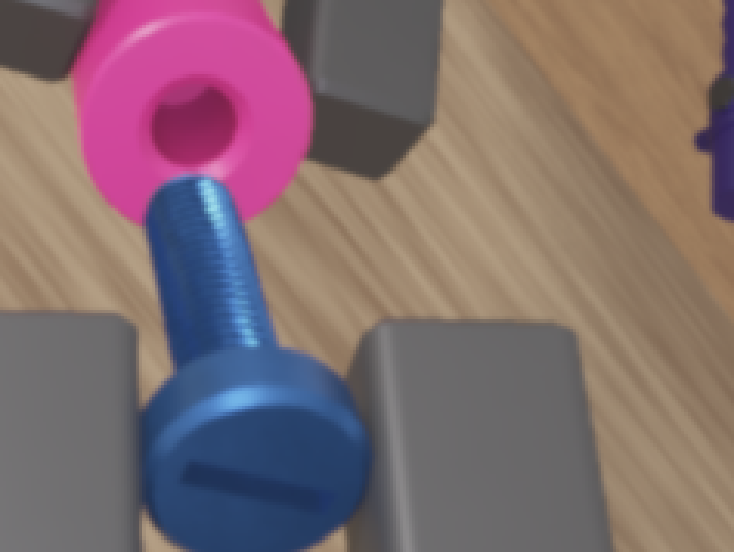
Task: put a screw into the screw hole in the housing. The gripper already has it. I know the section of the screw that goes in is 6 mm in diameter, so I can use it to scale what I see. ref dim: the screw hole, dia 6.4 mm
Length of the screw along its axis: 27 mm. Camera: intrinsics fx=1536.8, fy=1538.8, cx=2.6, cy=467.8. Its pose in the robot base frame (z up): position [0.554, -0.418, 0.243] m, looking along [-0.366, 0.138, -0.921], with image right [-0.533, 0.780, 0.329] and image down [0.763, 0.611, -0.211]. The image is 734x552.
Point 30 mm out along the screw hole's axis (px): [253, 309]
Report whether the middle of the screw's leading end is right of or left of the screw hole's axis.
Left
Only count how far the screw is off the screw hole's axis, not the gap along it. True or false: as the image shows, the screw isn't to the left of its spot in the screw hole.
False
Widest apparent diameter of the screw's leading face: 94 px
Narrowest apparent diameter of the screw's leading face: 80 px
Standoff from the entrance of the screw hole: 17.5 mm
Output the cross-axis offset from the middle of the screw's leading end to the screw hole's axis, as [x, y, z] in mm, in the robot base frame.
[-0.9, 2.2, 0.3]
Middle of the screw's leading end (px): [189, 212]
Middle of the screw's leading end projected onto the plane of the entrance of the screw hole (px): [164, 120]
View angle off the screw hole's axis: 20°
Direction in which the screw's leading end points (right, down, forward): [-0.03, -0.63, 0.77]
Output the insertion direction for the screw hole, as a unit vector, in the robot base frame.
[-0.71, -0.20, -0.68]
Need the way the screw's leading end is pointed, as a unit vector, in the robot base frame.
[-0.75, -0.30, -0.59]
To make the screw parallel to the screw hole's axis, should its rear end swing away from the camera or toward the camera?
Toward
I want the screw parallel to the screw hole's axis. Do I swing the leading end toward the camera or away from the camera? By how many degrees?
Away, 8°
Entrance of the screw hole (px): [195, 131]
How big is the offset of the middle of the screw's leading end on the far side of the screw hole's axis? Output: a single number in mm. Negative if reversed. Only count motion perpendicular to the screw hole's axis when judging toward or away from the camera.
-1.5
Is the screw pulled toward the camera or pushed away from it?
pulled
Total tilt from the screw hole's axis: 8°
